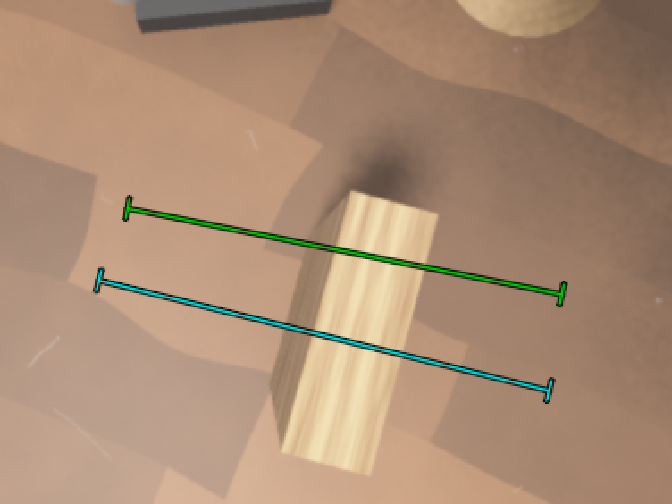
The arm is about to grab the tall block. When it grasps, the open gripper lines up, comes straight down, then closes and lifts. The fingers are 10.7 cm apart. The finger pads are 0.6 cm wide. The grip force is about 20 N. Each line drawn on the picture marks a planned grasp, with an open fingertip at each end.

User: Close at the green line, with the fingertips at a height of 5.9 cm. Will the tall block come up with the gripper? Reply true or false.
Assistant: true
